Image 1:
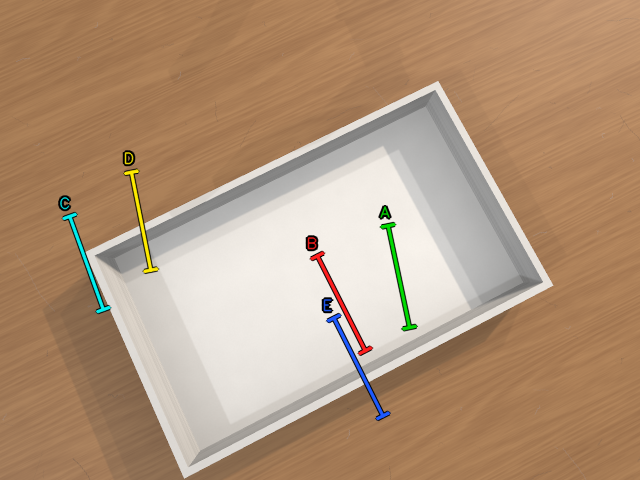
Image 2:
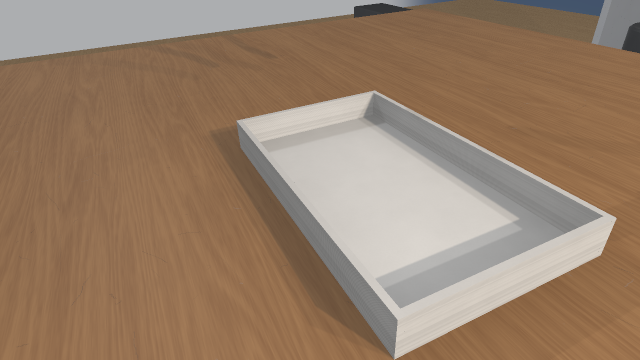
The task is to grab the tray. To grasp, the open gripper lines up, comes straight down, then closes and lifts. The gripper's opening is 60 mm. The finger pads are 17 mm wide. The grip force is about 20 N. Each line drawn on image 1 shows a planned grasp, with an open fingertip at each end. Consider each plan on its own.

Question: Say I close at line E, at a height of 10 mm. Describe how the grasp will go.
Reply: It's held firmly, and lifts cleanly.

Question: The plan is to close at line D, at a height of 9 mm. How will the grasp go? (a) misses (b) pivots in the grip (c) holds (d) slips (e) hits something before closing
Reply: c

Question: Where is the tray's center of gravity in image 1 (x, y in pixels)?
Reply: (318, 270)
